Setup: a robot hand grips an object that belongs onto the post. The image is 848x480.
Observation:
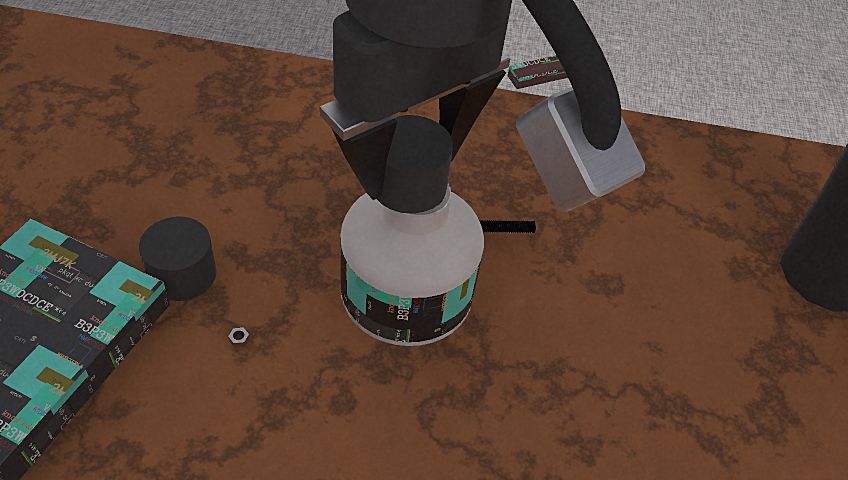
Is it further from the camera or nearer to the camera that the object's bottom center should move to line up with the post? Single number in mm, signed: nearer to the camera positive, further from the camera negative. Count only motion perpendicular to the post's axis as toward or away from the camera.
-2.6

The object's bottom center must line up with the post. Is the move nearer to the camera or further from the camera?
further

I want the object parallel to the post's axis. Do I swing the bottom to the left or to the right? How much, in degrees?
0.0°

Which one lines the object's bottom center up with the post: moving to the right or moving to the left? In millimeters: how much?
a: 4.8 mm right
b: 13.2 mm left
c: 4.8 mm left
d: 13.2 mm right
a

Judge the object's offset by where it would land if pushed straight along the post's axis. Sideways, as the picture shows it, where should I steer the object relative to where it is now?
Further right
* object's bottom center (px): [408, 184]
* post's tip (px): [417, 190]
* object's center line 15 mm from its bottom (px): [410, 163]
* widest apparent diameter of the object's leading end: 77 px
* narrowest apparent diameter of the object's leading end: 56 px
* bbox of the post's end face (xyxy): [385, 167, 449, 214]
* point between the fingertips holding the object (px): [410, 177]
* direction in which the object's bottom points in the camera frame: [-0.08, 0.63, 0.77]
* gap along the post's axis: 6.2 mm
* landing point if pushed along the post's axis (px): [407, 193]
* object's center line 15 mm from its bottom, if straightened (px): [410, 163]
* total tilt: 0.0°
